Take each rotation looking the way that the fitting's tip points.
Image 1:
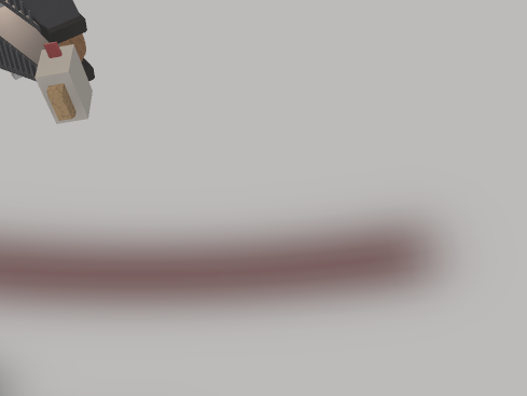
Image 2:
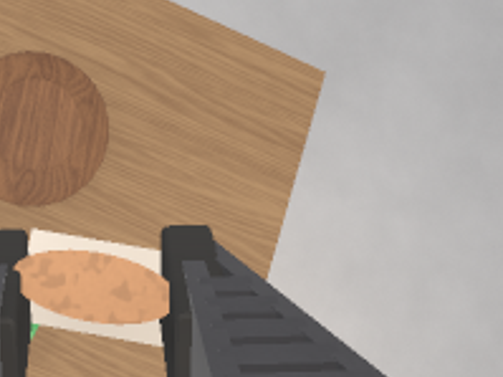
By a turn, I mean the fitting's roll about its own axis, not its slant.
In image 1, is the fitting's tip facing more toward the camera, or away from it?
toward

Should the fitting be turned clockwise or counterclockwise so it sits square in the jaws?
counterclockwise
